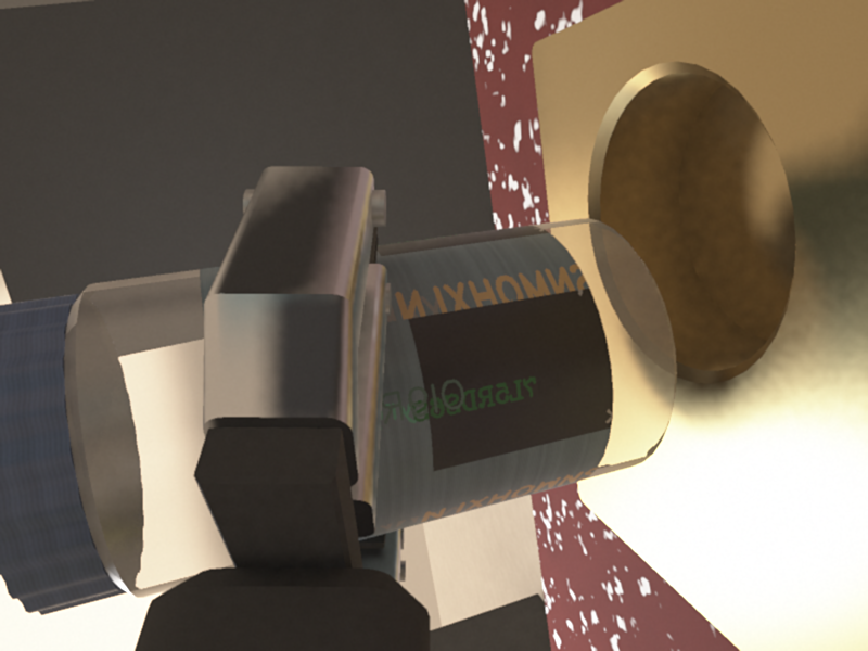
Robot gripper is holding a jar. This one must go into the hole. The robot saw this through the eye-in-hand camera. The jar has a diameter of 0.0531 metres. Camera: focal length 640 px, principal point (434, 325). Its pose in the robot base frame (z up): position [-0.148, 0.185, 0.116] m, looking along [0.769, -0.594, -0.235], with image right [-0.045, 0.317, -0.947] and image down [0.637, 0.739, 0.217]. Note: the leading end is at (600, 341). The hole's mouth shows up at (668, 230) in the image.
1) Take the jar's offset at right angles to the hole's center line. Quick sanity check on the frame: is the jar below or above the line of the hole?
Below

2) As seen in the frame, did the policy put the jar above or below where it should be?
Below

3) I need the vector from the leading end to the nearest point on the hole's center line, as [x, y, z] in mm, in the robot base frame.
[-26.5, -3.5, 0.0]

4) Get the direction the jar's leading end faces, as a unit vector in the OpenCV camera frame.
[0.94, -0.17, 0.29]

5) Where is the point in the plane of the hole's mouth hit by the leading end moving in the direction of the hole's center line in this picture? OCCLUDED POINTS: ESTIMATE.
(637, 332)

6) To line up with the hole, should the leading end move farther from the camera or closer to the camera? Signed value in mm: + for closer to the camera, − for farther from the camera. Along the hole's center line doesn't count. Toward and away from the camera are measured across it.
+19.1

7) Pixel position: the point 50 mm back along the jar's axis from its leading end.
(373, 386)

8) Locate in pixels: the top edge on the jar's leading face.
(578, 230)

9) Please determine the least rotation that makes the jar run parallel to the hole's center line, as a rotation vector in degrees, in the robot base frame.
[0, 4, 0]

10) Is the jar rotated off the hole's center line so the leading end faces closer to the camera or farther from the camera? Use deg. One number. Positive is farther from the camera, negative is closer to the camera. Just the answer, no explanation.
+3

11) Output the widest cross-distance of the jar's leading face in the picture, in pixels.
232 px

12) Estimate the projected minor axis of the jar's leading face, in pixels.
123 px

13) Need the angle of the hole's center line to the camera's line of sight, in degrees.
55 degrees

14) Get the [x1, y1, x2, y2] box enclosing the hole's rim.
[592, 74, 783, 372]
